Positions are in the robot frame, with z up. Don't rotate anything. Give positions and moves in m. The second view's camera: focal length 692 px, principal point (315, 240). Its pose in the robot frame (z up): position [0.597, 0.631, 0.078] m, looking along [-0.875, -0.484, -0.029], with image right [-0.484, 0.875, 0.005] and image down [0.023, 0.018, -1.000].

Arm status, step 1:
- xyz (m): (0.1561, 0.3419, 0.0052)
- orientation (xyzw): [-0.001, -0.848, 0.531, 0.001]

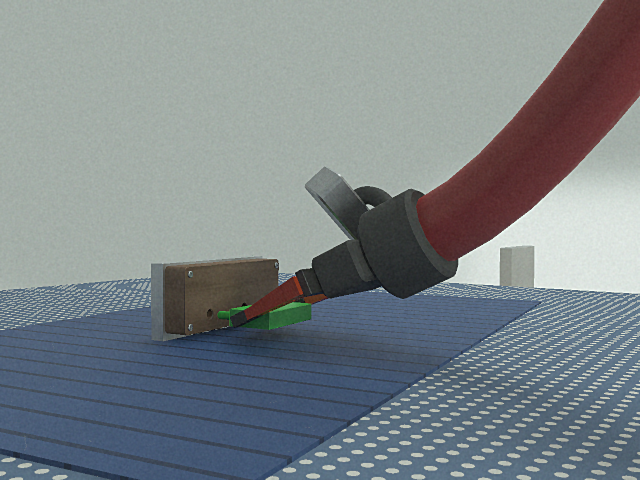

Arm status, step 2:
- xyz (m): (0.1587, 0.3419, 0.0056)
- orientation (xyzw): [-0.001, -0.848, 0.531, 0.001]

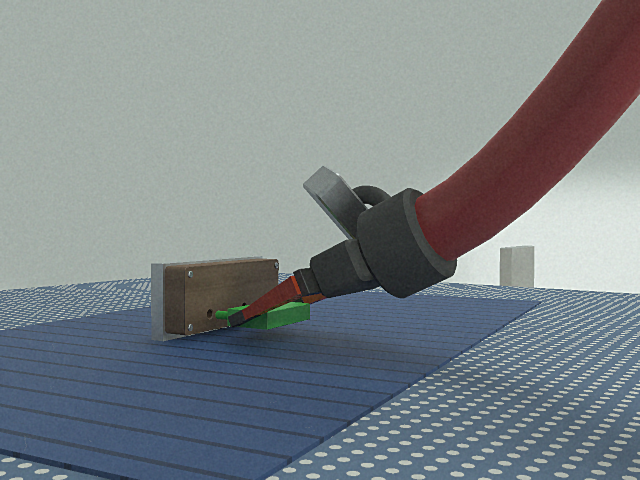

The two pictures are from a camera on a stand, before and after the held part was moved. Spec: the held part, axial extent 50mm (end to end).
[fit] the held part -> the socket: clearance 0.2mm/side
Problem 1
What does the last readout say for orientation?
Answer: [-0.001, -0.848, 0.531, 0.001]
